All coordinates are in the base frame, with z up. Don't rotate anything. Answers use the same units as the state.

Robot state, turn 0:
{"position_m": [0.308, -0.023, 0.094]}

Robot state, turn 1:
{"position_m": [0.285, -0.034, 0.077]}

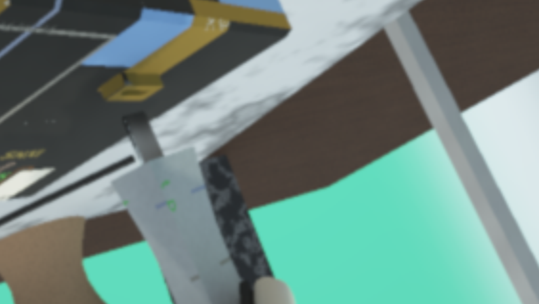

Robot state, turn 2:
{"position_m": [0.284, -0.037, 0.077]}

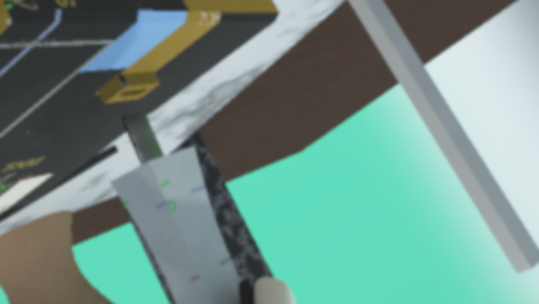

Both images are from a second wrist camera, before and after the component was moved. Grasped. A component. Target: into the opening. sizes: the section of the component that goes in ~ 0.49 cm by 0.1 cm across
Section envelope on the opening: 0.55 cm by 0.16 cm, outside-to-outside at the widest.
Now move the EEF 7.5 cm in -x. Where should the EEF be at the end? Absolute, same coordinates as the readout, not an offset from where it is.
[0.209, -0.037, 0.077]
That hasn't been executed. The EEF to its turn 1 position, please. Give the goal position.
[0.285, -0.034, 0.077]
